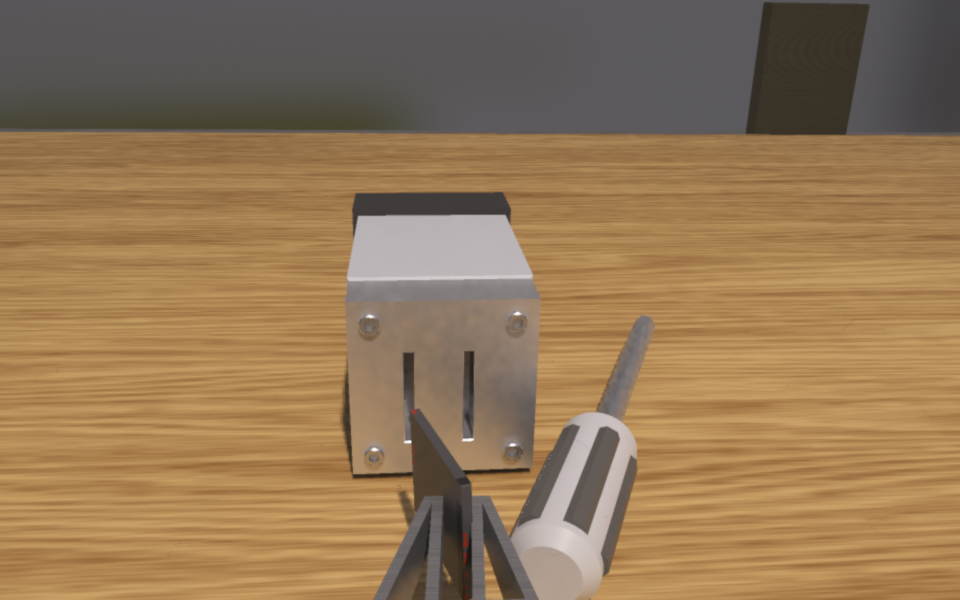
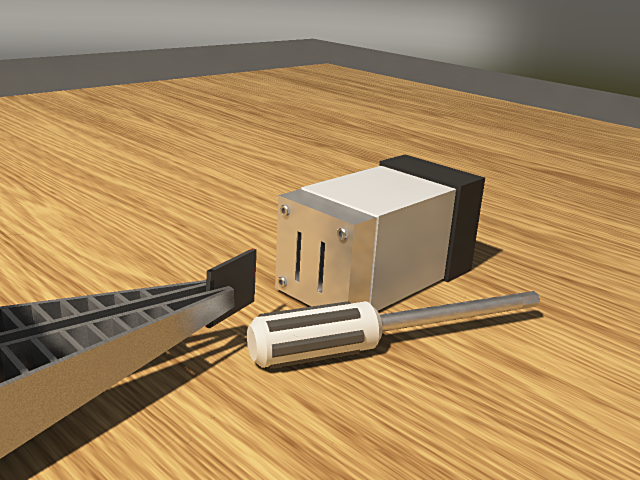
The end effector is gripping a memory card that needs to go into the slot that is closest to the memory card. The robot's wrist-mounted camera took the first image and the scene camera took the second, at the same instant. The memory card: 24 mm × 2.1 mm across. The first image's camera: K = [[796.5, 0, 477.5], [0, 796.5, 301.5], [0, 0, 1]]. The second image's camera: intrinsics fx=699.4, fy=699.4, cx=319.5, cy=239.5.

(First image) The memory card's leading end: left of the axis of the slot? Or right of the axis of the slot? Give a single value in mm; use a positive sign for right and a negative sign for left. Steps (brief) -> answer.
Leading end at x=416, y=459, slot at x=409, y=398
Gap along the axis ≈ 27.5 mm
Pushed straight in, it lands at x=414, y=398
Its miss has a component of 5.2 px right
Scale that way ≈ 4.1 px/mm
Offset = 5.2 / 4.1 = 1.3 mm
So: +1.3
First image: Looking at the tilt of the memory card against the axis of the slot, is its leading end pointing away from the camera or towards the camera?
away
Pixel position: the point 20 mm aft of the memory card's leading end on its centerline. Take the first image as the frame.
x=446, y=508
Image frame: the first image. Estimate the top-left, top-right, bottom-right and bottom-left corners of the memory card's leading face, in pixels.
x=409, y=409, x=419, y=407, x=423, y=507, x=414, y=509
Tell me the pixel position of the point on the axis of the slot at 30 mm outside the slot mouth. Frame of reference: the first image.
x=410, y=466
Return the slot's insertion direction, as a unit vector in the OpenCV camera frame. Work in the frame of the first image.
[-0.09, -0.36, 0.93]
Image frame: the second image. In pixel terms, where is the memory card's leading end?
x=253, y=275
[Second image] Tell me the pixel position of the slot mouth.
x=298, y=257
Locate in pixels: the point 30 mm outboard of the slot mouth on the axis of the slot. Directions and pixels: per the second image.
x=247, y=275
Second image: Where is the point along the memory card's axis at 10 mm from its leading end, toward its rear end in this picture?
x=240, y=282
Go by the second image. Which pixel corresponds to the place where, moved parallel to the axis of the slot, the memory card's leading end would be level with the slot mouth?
x=300, y=258
